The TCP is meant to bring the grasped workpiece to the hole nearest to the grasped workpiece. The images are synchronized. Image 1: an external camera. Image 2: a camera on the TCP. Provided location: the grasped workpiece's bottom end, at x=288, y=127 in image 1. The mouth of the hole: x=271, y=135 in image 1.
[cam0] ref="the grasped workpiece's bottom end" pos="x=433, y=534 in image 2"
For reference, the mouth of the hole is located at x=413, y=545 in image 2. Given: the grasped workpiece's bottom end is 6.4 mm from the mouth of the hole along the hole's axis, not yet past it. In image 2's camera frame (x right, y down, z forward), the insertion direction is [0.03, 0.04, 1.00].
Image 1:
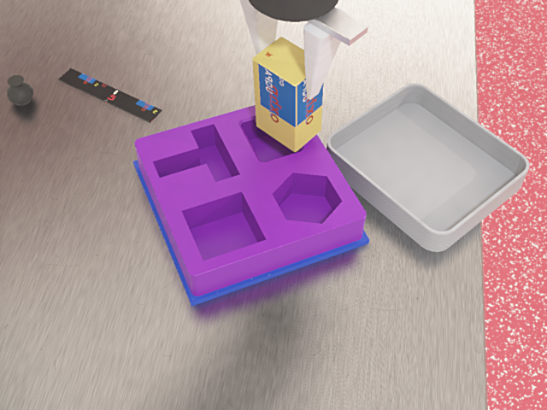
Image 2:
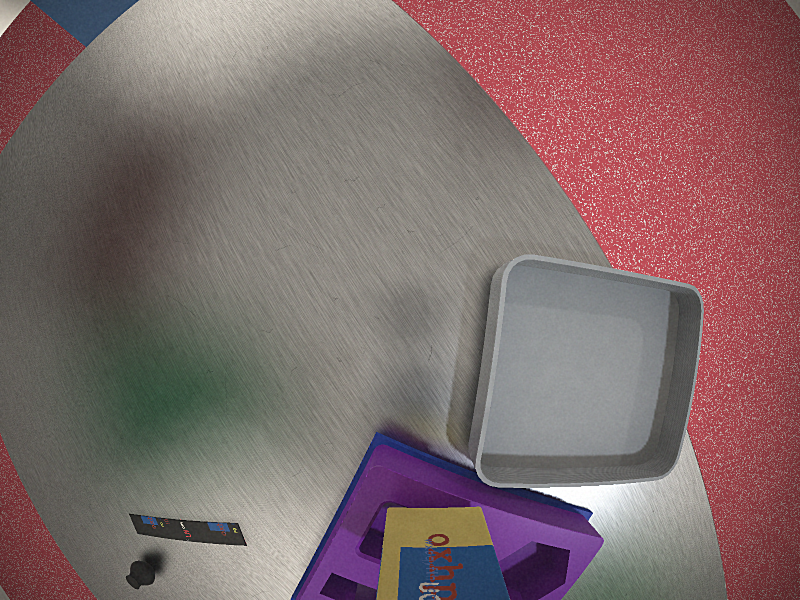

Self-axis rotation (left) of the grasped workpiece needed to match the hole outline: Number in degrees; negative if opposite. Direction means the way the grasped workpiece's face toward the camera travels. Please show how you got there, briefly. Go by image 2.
Across its tip, its midline runs from x=388, y=533 to x=477, y=532
Matched to the hole, that would run from x=392, y=519 to x=472, y=546
So it's rolled about 24° left
Answer: -24
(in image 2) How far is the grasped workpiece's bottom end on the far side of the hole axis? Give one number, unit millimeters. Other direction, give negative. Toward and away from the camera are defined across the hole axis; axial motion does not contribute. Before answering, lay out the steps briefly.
Image 2: tip at x=433, y=534, hole at x=413, y=545
Image 1: tip at x=288, y=127, hole at x=271, y=135
Let g be the gap along the axis, d the offset away from image 2's camera, and s the offset to the right in image 2
s ≈ 9.9 mm
In image 2 it looks -5.3 mm out along the axis: 0.6 g + 0.8 d - 0.03 s = -5.3
In image 1 it looks 6.4 mm out along the axis: 0.68 g - 0.58 d - 0.44 s = 6.4
Solving: g = 6.4 mm, d = -11.0 mm
Answer: -11.0
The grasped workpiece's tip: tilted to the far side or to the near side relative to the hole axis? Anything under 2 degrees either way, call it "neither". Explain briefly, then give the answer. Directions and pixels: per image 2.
If it were straight, the grasped workpiece would be seen about 35° from end-on
It's seen about 38° from end-on
Its back end leans 38 - 35 = 3° to the far side, so its tip points to the near side
Answer: Near side
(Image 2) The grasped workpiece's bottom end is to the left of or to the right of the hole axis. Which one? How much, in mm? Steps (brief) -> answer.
Tip at x=433, y=534, hole at x=413, y=545
Gap along the axis ≈ 6.4 mm
Pushed straight in, it lands at x=432, y=527
Its miss has a component of 19.6 px right
Scale that way ≈ 1.99 px/mm
Offset = 19.6 / 1.99 = 9.8 mm
Answer: 9.8 mm right
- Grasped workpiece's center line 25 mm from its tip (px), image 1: x=288, y=106
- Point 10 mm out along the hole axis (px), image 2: x=413, y=556
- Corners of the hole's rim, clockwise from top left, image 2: x=385, y=502, x=472, y=533, x=438, y=581, x=356, y=552
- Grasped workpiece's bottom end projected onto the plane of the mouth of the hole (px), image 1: x=288, y=133
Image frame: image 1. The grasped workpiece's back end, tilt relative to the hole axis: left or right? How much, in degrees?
2 degrees left
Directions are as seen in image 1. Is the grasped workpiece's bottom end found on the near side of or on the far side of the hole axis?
Far side
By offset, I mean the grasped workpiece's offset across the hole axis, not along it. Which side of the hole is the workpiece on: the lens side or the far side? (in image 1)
the far side
